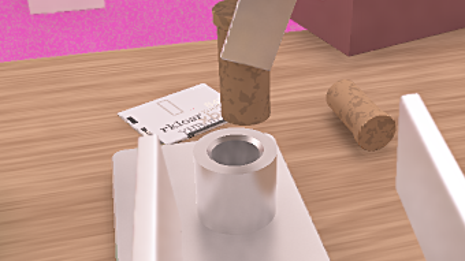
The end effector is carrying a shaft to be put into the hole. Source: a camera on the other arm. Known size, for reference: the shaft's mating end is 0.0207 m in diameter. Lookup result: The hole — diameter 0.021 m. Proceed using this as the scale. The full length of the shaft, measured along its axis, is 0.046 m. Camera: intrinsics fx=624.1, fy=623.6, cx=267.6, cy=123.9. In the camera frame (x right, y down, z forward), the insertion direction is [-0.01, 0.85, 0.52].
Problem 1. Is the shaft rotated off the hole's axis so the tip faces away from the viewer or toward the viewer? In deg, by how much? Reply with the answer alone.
1 degree toward
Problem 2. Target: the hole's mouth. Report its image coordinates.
(235, 149)
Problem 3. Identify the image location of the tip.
(245, 113)
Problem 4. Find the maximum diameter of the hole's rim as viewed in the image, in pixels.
48
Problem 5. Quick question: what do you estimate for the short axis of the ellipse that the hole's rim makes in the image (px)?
27
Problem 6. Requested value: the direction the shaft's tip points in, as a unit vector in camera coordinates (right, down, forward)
[0.01, 0.86, 0.51]
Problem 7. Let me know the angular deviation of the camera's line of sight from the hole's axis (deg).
56
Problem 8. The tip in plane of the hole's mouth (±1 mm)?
no
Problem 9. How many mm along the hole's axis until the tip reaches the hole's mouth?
17.8 mm
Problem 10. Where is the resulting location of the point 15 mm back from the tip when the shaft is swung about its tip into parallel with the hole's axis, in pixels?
(245, 81)
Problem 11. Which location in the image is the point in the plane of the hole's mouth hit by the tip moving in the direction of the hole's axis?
(246, 148)
